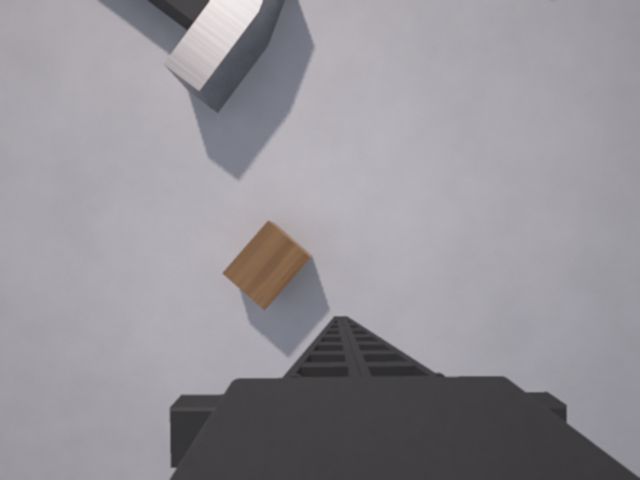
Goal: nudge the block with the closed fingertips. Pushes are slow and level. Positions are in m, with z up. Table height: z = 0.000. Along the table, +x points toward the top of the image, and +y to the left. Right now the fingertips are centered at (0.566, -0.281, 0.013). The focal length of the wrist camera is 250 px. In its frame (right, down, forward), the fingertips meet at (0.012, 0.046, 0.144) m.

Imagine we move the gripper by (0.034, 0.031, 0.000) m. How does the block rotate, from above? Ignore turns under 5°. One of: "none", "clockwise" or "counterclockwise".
counterclockwise

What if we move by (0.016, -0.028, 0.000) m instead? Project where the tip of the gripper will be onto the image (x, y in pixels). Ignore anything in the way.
(388, 293)
